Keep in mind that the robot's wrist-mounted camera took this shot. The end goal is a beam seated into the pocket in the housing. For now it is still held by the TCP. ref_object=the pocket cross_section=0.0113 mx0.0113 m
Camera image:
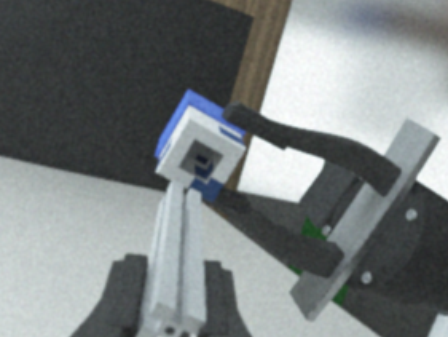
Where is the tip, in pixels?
(179, 199)
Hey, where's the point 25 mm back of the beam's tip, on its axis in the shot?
(177, 231)
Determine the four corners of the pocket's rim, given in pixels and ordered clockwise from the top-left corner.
(194, 138), (224, 155), (207, 183), (177, 167)
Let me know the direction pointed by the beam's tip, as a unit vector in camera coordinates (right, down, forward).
[0.00, -0.22, 0.98]
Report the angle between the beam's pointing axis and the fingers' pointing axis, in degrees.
0 degrees
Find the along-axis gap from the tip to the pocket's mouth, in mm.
6.3 mm
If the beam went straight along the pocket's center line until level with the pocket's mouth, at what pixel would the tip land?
(180, 192)
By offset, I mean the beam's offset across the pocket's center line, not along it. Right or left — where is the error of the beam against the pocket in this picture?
Left
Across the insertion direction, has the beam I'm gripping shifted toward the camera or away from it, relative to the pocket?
It has shifted away from the camera.
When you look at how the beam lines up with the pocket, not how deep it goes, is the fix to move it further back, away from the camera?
No
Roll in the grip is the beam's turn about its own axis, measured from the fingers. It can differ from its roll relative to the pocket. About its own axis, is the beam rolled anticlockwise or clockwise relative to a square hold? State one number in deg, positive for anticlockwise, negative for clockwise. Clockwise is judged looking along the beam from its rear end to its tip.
-22
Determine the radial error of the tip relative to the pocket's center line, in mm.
12.9 mm
